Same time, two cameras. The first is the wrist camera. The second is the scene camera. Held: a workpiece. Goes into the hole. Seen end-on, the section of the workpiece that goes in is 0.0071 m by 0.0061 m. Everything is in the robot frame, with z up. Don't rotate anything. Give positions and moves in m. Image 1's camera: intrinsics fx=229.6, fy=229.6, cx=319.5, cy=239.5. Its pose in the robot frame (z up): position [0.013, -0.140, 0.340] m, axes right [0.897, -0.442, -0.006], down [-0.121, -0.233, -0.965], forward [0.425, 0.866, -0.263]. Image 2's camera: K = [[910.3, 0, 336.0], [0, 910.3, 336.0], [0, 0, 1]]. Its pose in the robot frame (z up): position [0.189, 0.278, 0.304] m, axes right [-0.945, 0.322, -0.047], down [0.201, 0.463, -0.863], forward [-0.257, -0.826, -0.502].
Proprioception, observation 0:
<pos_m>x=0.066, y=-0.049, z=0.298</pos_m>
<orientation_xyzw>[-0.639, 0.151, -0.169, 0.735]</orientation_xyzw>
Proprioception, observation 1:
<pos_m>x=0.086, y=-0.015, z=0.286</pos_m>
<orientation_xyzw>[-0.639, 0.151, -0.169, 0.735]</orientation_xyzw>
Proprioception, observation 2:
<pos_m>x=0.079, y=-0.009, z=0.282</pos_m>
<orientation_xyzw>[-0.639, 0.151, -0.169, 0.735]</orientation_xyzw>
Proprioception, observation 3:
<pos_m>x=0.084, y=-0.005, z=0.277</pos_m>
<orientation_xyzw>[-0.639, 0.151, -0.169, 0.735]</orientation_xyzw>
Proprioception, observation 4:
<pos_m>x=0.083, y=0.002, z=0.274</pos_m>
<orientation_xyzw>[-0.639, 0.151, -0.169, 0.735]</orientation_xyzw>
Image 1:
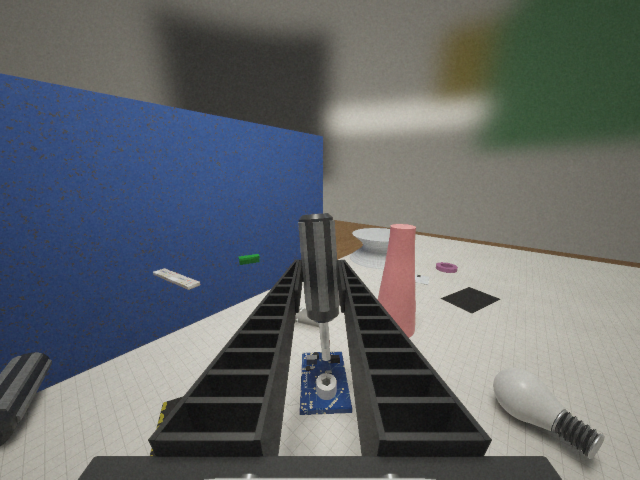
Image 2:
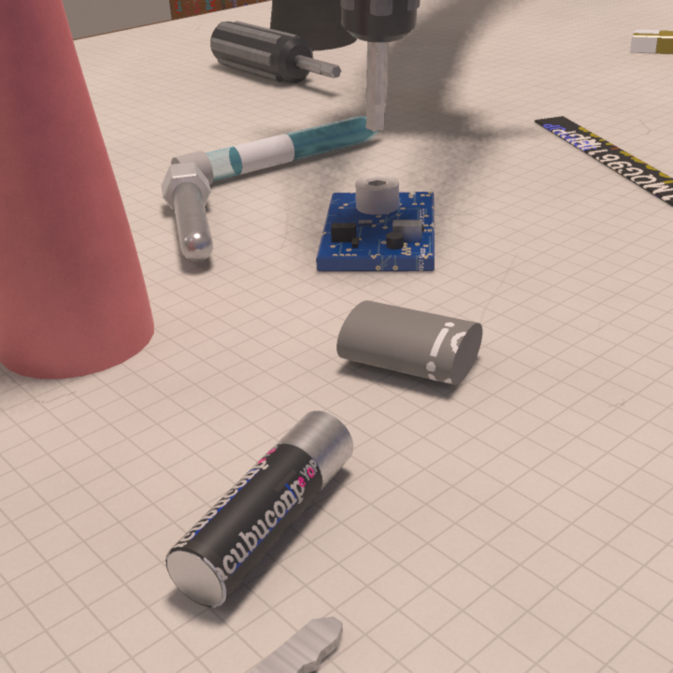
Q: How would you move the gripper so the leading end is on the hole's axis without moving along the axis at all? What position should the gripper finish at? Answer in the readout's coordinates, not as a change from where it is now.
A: x=0.083, y=0.001, z=0.274

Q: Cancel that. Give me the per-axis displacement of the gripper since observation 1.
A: x=-0.003, y=0.017, z=-0.012

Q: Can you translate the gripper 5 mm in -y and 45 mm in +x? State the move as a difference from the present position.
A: x=0.045, y=-0.005, z=0.000
